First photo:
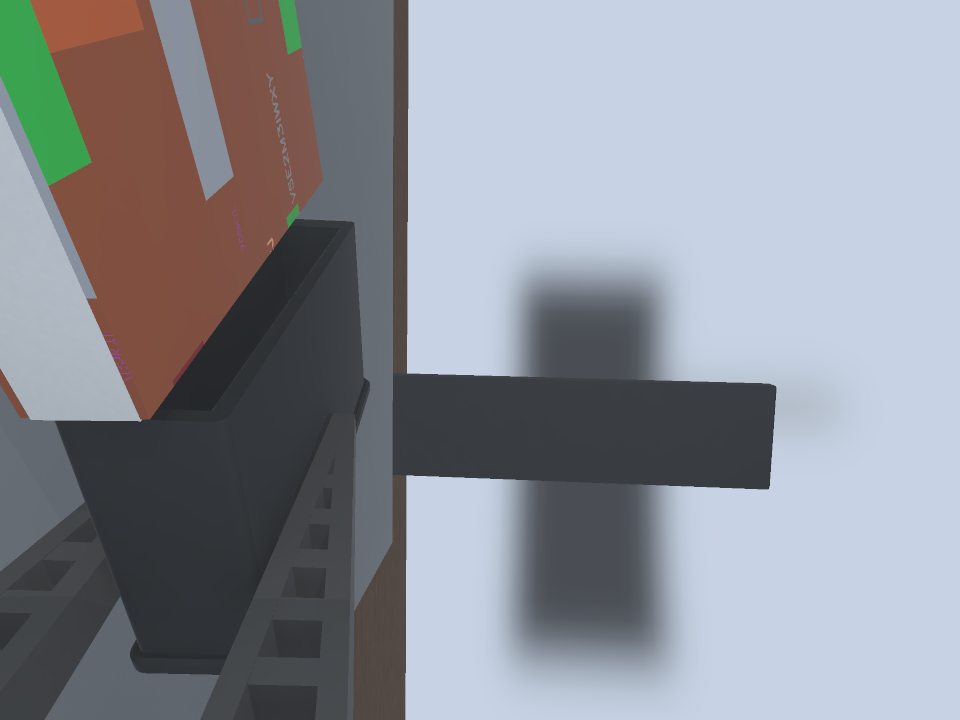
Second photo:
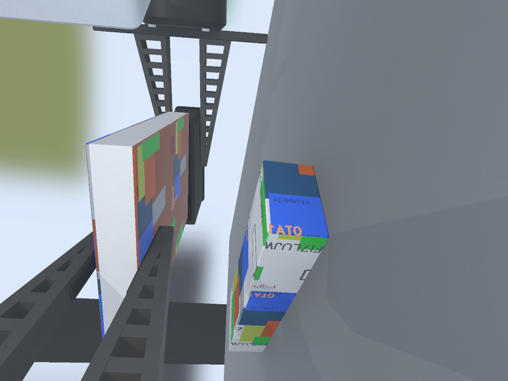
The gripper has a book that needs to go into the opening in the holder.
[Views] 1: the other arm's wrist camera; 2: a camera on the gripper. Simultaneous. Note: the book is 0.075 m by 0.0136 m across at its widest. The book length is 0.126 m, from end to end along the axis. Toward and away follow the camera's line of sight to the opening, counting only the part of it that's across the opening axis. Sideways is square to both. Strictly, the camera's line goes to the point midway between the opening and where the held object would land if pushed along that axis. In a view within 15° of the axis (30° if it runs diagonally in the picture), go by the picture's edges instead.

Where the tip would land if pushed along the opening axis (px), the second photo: [180, 163]
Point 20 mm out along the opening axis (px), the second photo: [174, 186]
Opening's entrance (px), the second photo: [180, 175]
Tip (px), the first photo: [222, 261]
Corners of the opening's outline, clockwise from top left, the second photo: [167, 123], [189, 125], [191, 221], [172, 220]
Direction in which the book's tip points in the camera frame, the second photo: [-0.09, -0.31, 0.95]
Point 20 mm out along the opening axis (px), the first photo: [236, 169]
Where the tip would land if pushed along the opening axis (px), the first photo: [230, 308]

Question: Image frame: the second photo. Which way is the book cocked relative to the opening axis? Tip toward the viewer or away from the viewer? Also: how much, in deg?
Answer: Away, 7 degrees

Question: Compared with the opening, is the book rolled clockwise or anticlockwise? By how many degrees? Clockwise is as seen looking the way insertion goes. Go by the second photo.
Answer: Clockwise, 1 degree

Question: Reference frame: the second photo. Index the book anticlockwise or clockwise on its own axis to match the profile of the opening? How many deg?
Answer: Anticlockwise, 1 degree

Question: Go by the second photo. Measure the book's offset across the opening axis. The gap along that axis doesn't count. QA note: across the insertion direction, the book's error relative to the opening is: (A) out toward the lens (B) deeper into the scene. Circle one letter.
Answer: A

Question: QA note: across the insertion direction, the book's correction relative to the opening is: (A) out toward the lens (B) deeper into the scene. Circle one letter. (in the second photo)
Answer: B
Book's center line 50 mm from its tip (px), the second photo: [164, 188]

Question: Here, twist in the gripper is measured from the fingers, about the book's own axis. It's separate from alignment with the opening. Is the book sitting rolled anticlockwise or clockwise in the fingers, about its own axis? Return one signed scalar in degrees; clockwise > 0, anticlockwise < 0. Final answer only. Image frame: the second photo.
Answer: 0
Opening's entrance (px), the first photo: [254, 285]
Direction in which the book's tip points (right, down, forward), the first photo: [0.00, 0.82, 0.58]
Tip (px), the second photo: [178, 167]
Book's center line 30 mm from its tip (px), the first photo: [161, 46]

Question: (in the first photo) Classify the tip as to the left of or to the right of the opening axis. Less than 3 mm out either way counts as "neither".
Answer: Left

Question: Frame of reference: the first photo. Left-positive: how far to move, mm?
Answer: -4.2 mm

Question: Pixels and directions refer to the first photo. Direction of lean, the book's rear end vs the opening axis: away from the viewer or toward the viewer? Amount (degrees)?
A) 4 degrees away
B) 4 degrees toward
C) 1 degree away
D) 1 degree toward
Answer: B
